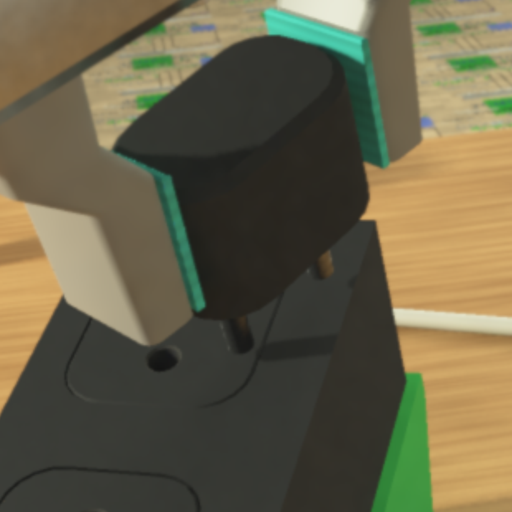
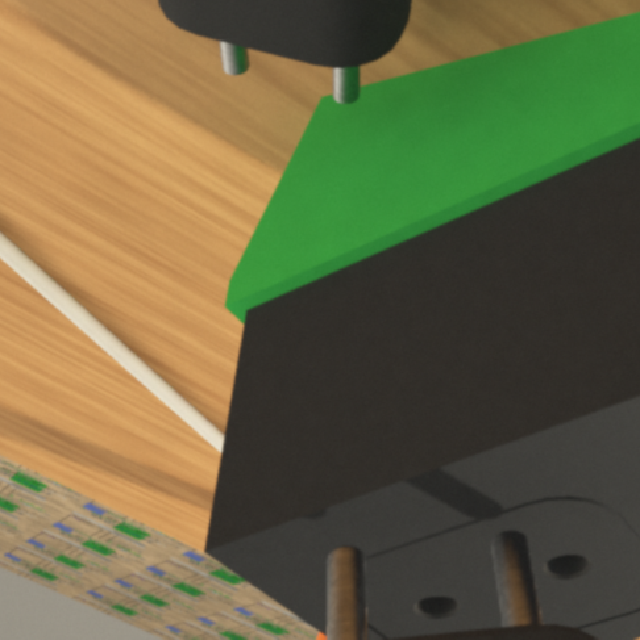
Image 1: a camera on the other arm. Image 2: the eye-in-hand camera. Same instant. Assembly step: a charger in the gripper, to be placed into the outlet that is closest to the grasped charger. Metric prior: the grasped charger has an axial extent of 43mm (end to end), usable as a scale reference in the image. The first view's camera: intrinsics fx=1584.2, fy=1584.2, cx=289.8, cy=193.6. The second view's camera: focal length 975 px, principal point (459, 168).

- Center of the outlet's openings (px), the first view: (180, 317)
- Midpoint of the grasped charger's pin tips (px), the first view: (282, 308)
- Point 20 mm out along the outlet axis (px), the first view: (152, 225)
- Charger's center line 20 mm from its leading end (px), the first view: (257, 220)
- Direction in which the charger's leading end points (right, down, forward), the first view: [0.19, 0.72, 0.67]
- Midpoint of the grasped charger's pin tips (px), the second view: (428, 546)
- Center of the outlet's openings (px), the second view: (501, 587)
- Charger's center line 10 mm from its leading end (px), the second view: (435, 629)
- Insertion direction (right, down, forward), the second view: [-0.04, -0.63, 0.77]
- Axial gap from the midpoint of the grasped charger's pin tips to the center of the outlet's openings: 0.26 cm
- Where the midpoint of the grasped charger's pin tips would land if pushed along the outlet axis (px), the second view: (427, 525)
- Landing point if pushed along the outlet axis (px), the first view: (285, 320)
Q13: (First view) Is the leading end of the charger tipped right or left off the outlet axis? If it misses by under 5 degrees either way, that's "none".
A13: none
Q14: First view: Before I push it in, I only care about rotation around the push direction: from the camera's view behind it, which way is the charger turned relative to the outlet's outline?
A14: Clockwise
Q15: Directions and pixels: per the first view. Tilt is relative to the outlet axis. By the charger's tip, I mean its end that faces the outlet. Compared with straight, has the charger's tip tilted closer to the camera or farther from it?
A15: Farther from the camera.
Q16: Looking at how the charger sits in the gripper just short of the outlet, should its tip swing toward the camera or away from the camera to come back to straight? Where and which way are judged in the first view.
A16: Its tip should swing 5° toward the camera.
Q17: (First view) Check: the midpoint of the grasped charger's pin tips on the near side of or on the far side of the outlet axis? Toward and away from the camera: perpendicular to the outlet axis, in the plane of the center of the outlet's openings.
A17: Near side
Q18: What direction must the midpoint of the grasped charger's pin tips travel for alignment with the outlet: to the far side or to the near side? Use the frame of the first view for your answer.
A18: Far side
